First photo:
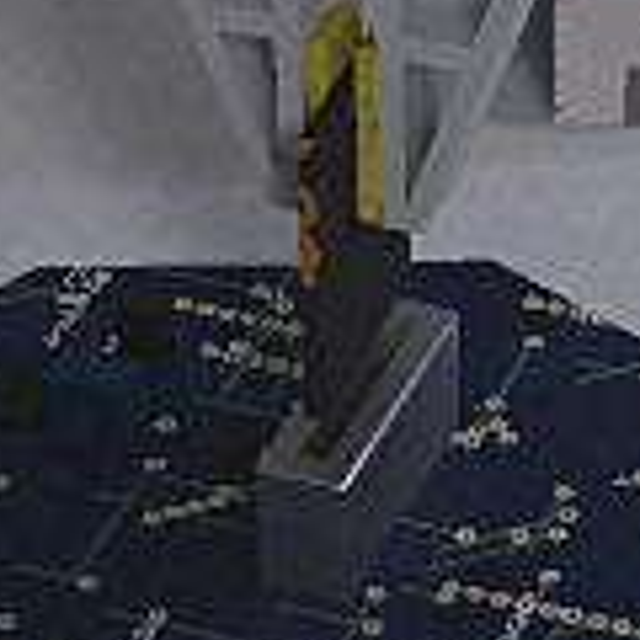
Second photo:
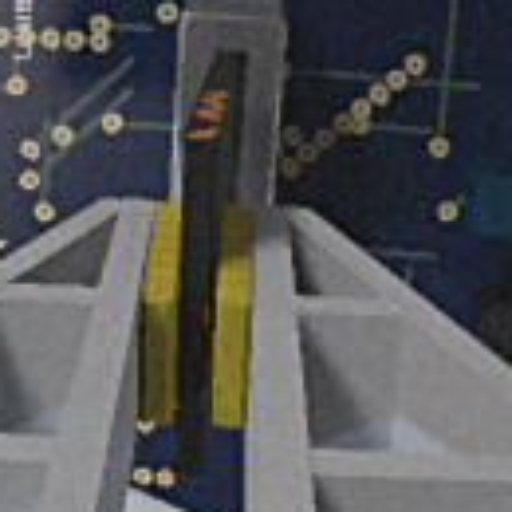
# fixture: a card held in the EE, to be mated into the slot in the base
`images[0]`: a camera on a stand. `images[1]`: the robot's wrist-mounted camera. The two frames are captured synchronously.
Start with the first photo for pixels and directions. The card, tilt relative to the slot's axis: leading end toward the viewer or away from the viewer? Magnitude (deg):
3 deg away
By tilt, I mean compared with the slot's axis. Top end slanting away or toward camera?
toward
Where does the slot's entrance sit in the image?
(359, 386)
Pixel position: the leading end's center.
(359, 347)
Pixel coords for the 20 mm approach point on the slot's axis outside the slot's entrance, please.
(355, 213)
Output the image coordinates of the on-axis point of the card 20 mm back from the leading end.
(356, 176)
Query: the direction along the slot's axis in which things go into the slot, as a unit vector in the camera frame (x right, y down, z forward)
[-0.02, 0.75, 0.66]
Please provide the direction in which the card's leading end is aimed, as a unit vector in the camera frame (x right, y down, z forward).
[-0.03, 0.72, 0.69]
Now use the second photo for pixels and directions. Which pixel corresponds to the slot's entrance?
(222, 184)
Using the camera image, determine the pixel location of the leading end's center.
(217, 196)
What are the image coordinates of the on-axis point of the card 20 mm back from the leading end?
(203, 261)
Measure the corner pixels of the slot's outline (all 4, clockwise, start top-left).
(214, 49), (248, 52), (229, 312), (197, 310)
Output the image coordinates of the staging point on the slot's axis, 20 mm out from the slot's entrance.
(214, 255)
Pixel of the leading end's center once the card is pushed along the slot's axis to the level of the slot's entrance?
(219, 180)
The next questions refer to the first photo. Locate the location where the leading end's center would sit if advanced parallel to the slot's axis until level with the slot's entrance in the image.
(360, 388)
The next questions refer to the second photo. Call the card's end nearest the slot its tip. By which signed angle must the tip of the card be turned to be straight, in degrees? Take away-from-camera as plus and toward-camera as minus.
-2°
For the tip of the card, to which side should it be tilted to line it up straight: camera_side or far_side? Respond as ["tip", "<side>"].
["tip", "camera_side"]
